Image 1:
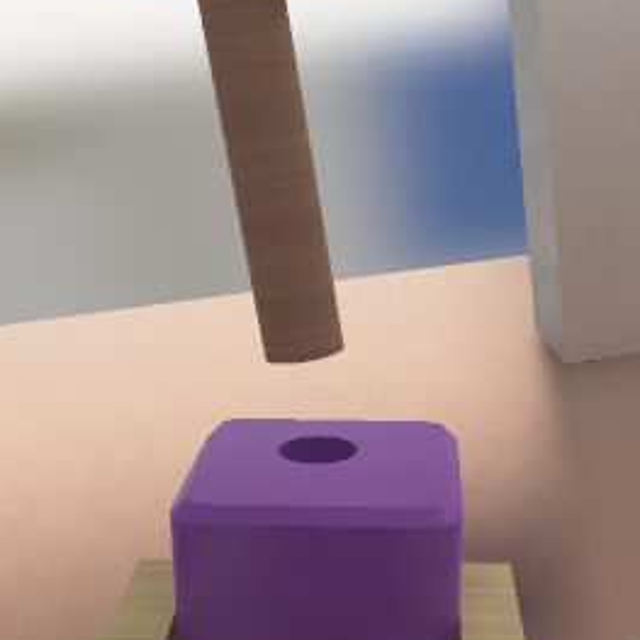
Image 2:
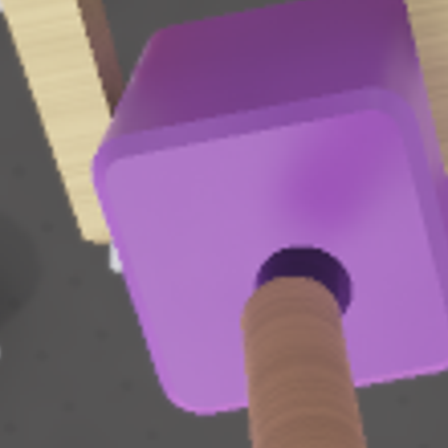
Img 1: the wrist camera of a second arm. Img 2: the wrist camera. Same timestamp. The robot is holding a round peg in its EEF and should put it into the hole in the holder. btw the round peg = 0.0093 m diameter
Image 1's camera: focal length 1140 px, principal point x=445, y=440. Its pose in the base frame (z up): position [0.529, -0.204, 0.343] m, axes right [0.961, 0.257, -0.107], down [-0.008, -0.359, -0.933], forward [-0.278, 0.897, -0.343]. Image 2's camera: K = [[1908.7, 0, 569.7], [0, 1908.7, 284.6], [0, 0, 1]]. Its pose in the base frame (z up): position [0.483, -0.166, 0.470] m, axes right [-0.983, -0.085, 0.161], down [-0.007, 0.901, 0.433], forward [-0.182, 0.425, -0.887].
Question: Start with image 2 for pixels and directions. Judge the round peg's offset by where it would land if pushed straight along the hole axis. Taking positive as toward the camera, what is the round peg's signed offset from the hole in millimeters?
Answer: +4 mm
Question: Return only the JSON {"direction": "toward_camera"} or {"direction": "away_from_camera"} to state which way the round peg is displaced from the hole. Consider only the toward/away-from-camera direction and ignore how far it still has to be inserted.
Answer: {"direction": "toward_camera"}
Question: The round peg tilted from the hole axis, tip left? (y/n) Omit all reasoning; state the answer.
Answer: yes
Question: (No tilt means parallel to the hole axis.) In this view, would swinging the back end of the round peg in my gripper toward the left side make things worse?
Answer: No
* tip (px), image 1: x=305, y=353
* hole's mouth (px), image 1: x=317, y=449
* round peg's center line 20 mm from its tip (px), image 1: x=274, y=180
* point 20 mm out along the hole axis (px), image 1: x=315, y=291
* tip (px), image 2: x=290, y=320
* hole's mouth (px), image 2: x=303, y=289
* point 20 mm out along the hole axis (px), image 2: x=283, y=390
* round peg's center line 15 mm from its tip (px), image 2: x=302, y=402
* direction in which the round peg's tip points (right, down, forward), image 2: [-0.19, -0.46, 0.87]
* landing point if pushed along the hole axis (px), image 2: x=304, y=256
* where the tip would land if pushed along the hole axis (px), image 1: x=306, y=459
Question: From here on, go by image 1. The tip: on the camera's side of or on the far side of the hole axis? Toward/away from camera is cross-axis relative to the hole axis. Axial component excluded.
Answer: camera's side
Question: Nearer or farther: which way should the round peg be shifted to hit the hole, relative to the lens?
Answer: Farther
